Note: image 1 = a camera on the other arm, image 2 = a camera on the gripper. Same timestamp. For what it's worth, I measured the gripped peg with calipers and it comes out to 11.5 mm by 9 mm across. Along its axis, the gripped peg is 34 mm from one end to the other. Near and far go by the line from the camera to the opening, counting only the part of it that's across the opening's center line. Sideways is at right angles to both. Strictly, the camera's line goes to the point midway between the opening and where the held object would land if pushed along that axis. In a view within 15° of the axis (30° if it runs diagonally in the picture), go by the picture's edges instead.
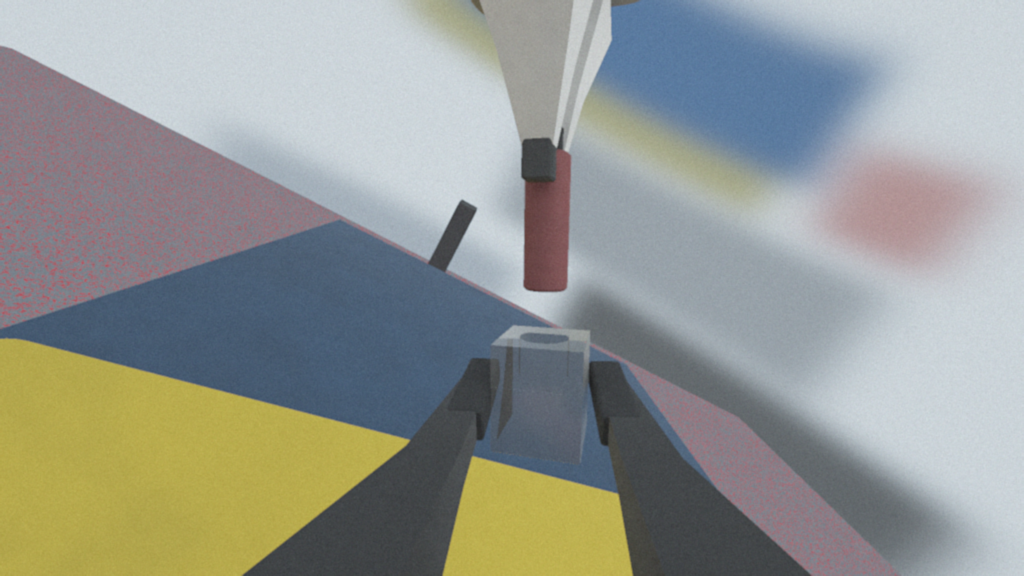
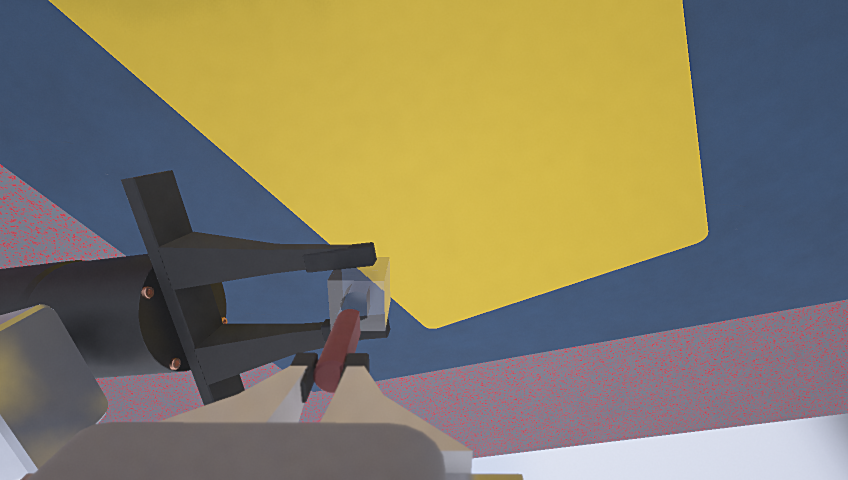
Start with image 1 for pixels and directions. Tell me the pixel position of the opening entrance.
(544, 337)

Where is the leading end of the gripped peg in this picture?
(545, 289)

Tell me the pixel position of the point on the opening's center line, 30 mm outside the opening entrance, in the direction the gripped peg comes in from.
(546, 222)

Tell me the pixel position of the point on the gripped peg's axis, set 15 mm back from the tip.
(546, 231)

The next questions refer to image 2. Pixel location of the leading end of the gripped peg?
(351, 321)

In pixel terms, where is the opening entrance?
(356, 306)

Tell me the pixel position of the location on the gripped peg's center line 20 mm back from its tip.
(341, 351)

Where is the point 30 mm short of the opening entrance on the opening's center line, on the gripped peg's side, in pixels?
(342, 347)

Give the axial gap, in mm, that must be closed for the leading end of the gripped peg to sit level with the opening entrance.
12.6 mm

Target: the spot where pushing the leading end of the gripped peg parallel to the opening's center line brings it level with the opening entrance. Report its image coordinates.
(356, 306)

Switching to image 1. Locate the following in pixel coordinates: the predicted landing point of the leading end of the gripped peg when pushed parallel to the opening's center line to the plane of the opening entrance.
(544, 337)

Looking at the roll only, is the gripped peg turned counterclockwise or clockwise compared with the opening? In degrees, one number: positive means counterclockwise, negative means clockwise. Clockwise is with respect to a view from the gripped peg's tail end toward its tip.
0

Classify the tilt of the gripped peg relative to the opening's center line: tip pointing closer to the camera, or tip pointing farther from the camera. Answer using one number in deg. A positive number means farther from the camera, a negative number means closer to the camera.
0

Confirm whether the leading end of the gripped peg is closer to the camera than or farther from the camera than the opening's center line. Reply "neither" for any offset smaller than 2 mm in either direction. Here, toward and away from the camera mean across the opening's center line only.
neither

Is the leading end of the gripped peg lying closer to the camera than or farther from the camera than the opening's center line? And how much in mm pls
0.0 mm

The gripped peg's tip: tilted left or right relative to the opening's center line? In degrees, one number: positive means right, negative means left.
0
